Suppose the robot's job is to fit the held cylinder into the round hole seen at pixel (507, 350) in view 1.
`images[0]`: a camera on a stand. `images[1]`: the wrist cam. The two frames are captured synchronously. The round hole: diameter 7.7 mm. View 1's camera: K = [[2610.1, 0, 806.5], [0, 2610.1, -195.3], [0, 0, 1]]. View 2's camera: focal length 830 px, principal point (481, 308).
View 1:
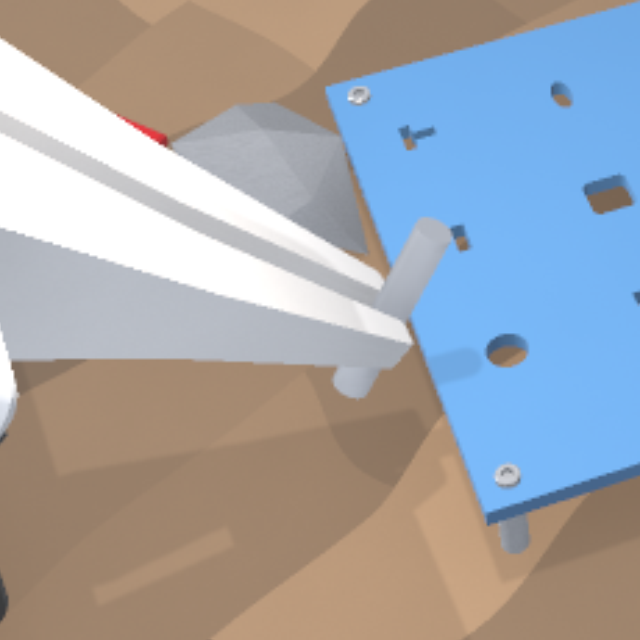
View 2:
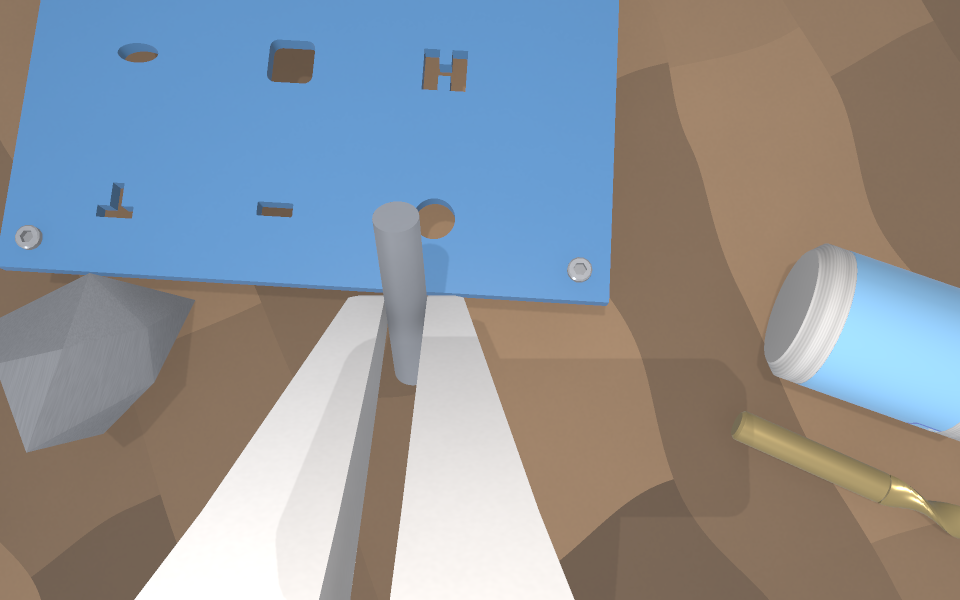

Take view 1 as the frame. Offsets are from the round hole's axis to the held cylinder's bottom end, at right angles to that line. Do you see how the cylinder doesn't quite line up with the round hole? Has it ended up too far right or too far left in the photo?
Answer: It's ended up too far left.

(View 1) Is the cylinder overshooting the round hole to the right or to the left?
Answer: left

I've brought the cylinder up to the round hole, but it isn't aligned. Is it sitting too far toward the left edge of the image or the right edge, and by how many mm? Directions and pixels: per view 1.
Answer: The left edge, 28 mm

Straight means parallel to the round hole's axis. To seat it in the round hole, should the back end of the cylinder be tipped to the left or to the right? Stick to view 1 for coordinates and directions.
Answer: left

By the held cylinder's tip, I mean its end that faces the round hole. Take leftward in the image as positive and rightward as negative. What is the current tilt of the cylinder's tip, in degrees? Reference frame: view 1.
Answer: 31°

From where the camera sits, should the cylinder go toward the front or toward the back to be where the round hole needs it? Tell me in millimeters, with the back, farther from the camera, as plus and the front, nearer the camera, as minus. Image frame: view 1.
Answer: +3 mm

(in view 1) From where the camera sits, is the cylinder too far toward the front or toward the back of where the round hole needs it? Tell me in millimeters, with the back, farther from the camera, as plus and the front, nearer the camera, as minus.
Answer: -3 mm

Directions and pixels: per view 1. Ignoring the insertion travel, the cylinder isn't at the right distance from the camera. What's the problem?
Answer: It's too close to the camera.

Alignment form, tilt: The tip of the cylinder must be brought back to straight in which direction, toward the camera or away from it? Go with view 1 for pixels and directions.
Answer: The tip must be brought back 9° away from the camera.

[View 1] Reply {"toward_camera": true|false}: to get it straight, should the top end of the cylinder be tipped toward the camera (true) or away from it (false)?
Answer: {"toward_camera": true}
